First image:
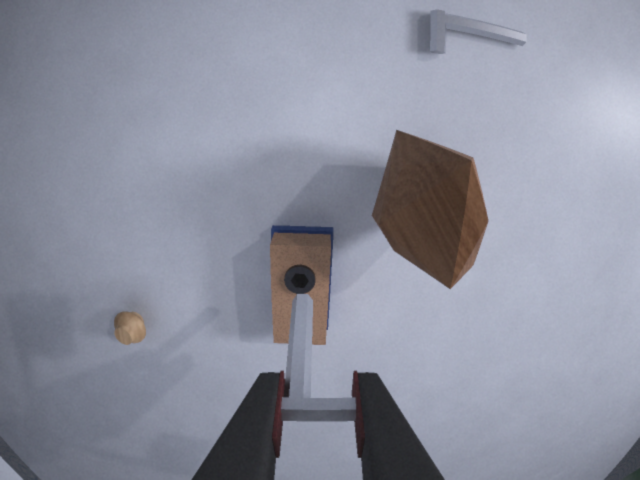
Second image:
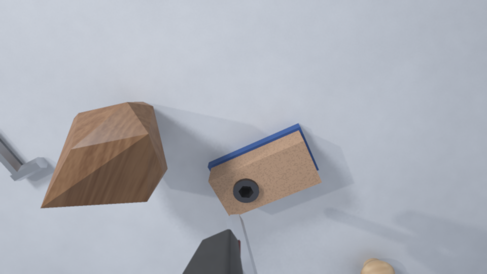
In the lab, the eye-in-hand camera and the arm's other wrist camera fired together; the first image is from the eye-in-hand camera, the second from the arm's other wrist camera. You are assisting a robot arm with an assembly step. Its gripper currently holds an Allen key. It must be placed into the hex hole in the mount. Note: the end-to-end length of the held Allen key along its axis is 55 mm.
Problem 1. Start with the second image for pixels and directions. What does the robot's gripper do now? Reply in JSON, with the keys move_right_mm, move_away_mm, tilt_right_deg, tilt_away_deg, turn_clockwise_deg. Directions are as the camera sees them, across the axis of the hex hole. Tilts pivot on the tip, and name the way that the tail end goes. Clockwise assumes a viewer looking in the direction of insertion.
{"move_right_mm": 5.9, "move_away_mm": -0.1, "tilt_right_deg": -9, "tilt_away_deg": 5, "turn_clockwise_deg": 2}
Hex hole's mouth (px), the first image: (299, 280)
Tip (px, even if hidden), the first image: (302, 299)
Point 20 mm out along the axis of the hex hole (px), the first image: (297, 302)
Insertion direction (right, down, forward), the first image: [0.00, -0.37, 0.93]
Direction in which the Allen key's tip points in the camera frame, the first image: [0.00, -0.53, 0.85]
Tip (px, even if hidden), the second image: (234, 220)
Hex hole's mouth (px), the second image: (246, 192)
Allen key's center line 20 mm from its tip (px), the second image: (240, 246)
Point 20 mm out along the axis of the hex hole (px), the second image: (246, 213)
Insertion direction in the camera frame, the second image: [0.01, -0.38, 0.92]
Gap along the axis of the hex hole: 25.7 mm
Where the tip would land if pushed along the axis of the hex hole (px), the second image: (235, 191)
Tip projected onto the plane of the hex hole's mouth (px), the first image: (305, 271)
